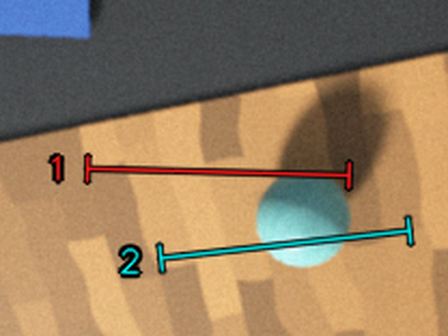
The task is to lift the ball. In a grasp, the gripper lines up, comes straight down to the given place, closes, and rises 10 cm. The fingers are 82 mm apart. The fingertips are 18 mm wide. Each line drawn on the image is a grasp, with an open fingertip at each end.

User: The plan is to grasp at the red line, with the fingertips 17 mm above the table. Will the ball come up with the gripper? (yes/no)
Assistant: no
